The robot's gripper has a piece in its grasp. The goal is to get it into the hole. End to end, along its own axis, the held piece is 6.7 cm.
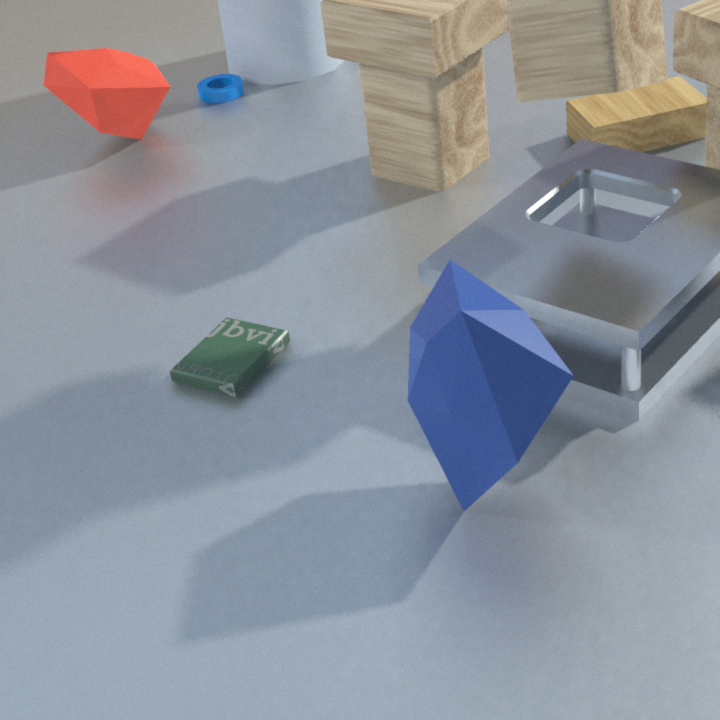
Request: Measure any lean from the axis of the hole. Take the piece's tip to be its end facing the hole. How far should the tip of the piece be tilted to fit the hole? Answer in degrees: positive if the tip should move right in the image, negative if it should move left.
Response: -4.9°
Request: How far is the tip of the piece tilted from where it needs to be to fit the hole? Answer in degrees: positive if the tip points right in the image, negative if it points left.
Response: +4.9°
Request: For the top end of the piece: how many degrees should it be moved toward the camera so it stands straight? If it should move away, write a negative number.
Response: +21.3°
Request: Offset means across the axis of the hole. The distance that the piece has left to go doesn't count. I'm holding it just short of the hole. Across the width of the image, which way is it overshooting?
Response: To the left.
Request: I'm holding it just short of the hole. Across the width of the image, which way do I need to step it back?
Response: To the right.
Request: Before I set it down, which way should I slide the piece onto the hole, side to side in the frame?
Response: Right
